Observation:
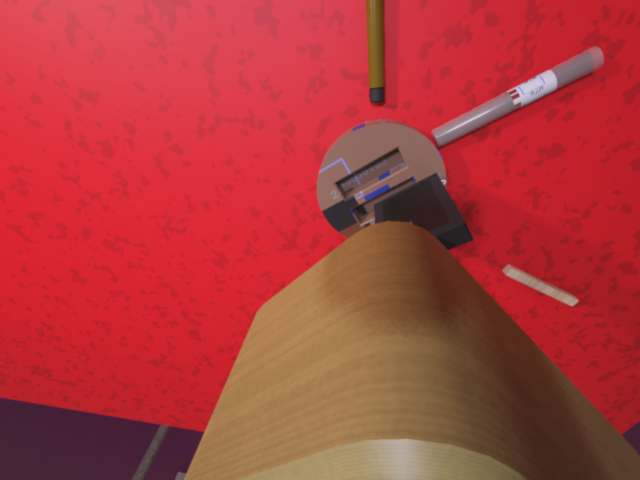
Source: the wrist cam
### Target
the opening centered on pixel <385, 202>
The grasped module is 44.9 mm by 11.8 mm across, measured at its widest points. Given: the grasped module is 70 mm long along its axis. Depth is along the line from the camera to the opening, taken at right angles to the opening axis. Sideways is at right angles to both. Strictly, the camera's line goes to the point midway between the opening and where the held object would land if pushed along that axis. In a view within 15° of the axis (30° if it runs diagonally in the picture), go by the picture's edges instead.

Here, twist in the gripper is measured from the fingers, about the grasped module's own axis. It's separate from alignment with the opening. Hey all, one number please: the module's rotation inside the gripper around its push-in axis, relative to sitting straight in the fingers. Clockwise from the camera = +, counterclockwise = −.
13°

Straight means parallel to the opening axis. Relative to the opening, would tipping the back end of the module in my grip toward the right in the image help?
Yes

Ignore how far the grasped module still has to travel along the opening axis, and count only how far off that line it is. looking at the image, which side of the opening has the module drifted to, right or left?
right

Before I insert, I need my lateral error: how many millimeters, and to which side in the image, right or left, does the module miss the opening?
16 mm, right

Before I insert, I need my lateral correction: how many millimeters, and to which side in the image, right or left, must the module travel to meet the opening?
16 mm, left

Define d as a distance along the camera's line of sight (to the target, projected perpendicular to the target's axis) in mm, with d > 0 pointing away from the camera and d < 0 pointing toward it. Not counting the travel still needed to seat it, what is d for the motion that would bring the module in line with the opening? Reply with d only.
1
